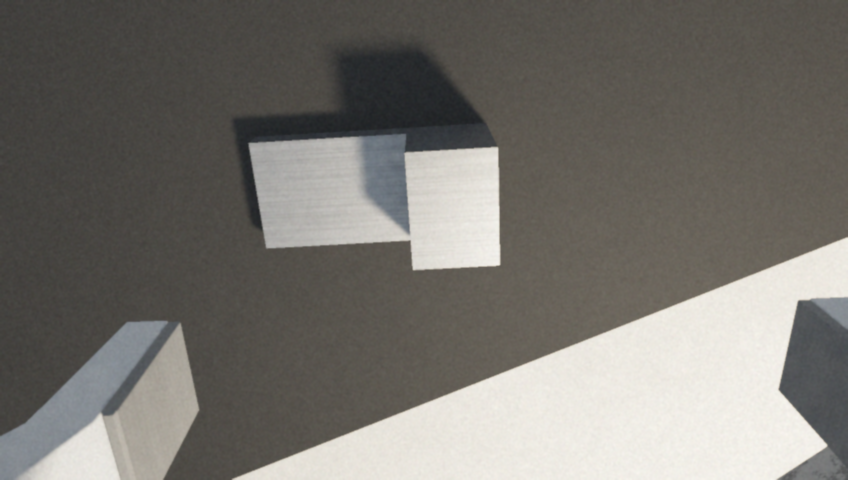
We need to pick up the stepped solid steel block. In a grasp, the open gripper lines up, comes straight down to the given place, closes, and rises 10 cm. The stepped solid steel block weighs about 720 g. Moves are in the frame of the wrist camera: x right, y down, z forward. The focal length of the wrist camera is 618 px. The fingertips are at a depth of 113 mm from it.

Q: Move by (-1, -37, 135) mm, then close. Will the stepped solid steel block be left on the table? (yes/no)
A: no

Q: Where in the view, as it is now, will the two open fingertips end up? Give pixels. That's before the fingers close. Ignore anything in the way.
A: (314, 206) and (585, 196)

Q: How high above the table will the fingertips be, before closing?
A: 17 mm

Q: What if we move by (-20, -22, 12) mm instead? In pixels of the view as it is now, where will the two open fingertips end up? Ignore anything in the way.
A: (114, 245) and (650, 226)

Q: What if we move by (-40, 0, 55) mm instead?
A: (119, 325) and (519, 310)

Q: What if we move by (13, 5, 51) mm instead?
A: (313, 345) and (722, 331)

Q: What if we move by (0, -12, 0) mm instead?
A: (190, 303) and (785, 281)

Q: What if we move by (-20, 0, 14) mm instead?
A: (118, 352) and (648, 334)

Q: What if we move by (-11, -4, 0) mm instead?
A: (129, 345) and (724, 324)

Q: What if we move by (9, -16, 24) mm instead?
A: (272, 273) and (764, 255)

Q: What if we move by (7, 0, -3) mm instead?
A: (222, 369) and (832, 348)
